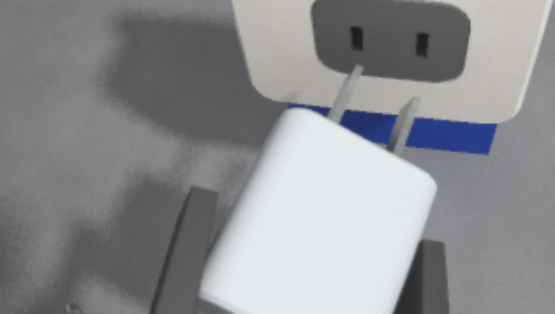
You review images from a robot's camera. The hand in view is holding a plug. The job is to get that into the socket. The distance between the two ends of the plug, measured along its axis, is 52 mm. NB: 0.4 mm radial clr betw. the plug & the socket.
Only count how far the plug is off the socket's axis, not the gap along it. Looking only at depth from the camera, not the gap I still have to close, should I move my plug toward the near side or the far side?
Toward the near side.
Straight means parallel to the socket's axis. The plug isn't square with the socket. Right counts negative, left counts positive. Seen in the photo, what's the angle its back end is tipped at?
11°
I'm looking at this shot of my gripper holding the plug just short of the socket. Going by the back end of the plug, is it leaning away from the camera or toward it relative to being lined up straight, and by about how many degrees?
Away from the camera, 2°
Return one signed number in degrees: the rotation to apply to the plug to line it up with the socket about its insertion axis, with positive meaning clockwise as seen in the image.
-25
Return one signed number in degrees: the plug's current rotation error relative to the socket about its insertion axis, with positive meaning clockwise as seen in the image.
25
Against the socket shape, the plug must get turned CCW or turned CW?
CCW
